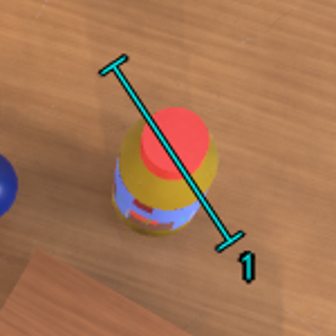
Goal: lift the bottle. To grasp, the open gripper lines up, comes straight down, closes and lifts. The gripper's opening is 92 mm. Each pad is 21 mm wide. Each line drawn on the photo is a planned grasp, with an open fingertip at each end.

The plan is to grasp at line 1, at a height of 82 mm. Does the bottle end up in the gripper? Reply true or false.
true
